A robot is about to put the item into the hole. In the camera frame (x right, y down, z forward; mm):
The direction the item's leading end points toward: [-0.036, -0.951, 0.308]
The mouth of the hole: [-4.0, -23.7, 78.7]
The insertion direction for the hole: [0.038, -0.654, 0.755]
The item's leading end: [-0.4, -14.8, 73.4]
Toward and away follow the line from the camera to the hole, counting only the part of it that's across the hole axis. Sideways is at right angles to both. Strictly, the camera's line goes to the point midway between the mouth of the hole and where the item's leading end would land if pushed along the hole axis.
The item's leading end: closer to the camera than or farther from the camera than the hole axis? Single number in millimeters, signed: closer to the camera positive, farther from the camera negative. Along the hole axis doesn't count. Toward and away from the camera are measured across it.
-2.7

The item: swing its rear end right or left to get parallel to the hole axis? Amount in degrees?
8° left

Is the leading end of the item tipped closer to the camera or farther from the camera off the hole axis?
closer

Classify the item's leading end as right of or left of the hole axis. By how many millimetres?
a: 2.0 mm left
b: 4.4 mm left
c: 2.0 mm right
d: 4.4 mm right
d
